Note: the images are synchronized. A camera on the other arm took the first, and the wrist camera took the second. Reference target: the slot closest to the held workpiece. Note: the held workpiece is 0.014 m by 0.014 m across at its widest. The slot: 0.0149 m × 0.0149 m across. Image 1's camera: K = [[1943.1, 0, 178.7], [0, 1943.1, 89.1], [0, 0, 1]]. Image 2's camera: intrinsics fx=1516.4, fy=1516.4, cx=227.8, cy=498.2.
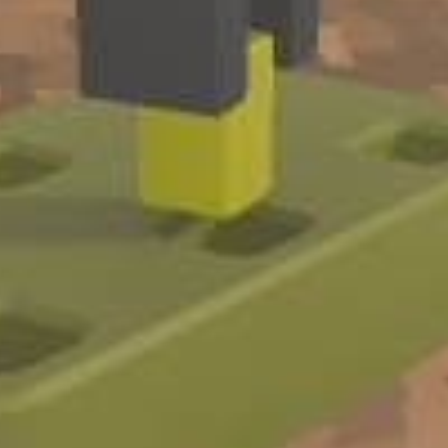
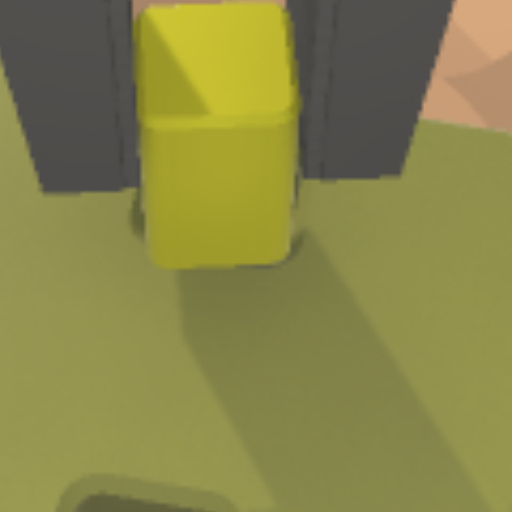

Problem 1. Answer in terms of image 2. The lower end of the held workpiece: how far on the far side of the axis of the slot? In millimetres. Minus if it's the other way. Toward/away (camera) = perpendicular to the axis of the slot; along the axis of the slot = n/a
-5

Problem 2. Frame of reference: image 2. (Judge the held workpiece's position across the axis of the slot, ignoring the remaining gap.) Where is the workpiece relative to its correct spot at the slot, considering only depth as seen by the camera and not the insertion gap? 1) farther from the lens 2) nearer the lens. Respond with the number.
2

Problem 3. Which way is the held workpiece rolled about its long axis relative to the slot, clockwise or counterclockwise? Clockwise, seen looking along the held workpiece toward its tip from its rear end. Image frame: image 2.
Counterclockwise

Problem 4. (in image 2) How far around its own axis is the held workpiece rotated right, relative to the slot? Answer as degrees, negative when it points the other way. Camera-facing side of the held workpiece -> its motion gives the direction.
+14.1

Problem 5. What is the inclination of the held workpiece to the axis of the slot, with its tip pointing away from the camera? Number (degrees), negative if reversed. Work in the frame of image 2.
-1.9
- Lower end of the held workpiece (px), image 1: (205, 198)
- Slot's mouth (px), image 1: (234, 225)
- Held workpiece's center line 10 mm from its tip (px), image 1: (206, 125)
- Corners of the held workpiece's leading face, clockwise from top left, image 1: (140, 205), (183, 176), (268, 190), (228, 221)
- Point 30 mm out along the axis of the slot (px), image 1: (229, 2)
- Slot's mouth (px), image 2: (225, 188)
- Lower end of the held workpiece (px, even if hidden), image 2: (215, 212)
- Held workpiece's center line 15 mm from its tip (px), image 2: (215, 110)
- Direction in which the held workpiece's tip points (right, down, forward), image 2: [-0.01, 0.44, 0.90]
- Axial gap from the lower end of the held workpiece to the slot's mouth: 3 mm
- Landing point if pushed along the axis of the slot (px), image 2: (215, 228)
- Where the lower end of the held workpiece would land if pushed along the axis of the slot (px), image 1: (205, 217)
